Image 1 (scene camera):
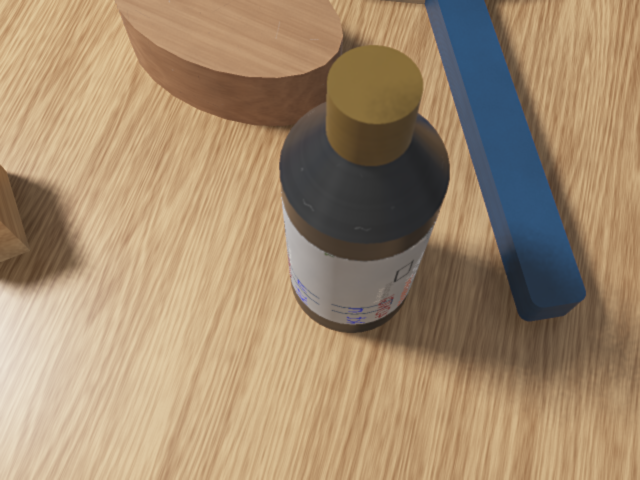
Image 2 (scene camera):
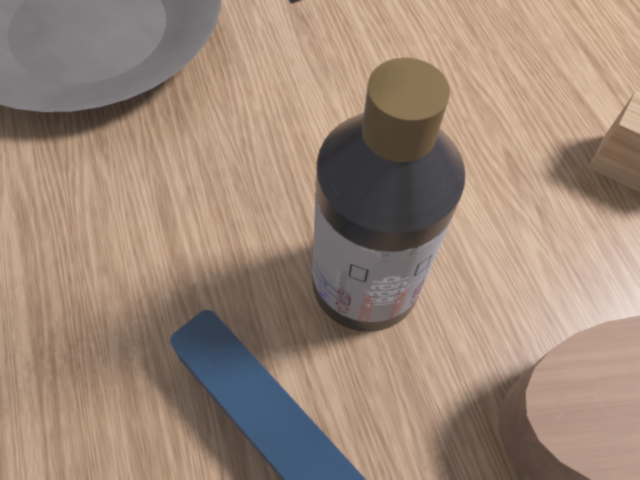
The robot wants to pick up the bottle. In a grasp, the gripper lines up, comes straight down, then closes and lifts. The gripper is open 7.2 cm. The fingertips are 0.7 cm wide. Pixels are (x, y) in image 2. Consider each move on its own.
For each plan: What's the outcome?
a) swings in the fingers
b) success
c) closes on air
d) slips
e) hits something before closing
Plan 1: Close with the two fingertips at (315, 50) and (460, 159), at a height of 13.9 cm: b
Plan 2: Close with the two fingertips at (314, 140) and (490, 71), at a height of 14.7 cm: b
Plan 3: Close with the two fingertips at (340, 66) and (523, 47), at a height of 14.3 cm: c
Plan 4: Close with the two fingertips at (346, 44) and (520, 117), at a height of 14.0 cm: c
